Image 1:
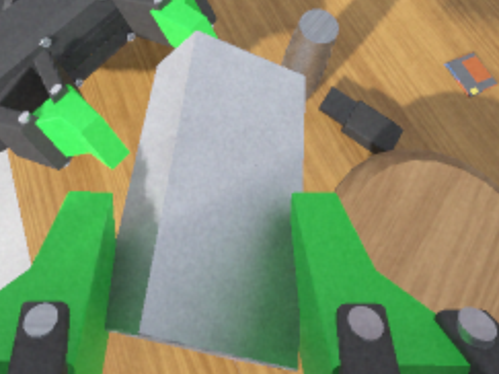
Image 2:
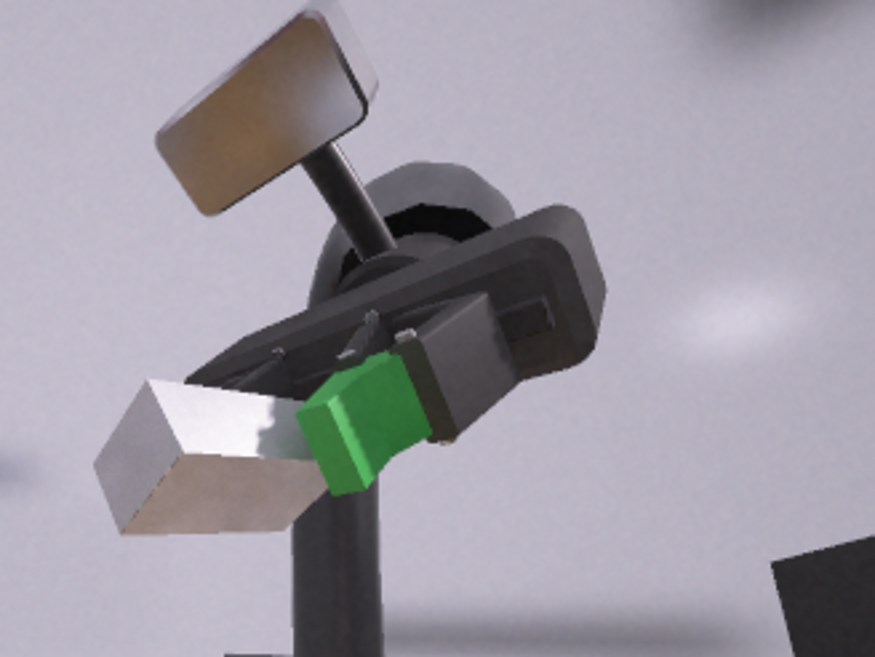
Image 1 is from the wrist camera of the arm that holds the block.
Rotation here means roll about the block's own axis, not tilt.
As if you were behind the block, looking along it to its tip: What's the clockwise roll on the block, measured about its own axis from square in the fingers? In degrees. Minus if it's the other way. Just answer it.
28

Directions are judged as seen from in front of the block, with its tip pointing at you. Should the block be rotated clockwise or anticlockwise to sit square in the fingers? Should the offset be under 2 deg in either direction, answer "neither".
clockwise

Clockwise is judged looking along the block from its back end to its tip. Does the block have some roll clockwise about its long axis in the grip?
yes
